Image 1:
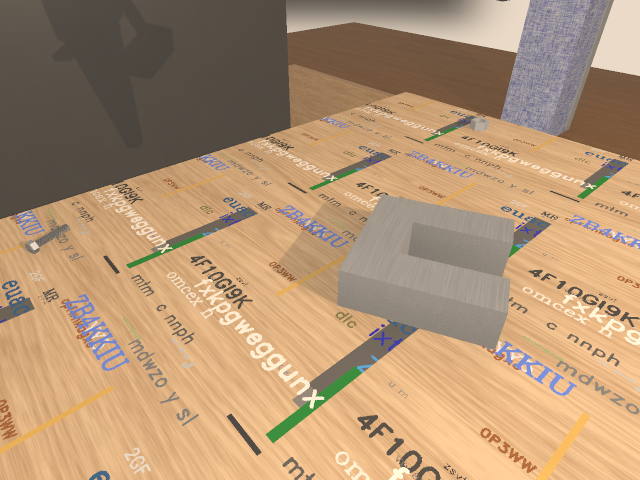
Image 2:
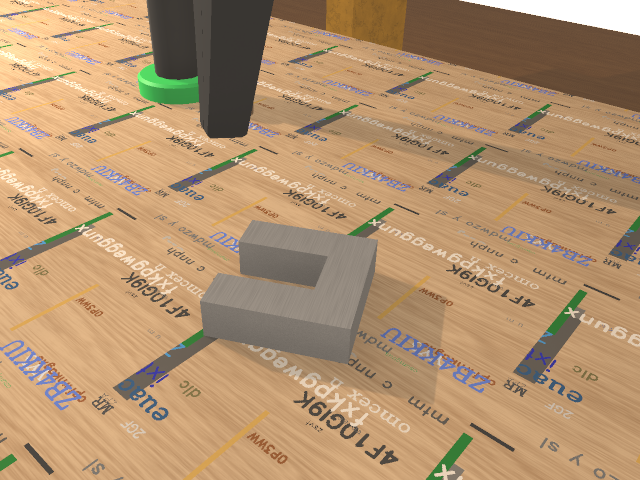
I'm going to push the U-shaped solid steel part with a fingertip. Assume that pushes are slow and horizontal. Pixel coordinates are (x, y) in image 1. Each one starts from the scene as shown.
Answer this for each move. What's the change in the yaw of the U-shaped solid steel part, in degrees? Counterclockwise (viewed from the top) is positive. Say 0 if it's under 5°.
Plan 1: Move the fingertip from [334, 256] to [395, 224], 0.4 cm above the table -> -17
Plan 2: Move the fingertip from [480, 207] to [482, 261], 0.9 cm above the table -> -26
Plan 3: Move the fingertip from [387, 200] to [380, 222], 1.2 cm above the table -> 13
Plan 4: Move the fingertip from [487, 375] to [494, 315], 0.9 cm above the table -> 16
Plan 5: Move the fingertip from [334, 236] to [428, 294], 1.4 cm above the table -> 42
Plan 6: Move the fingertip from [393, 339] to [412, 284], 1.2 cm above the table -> 0
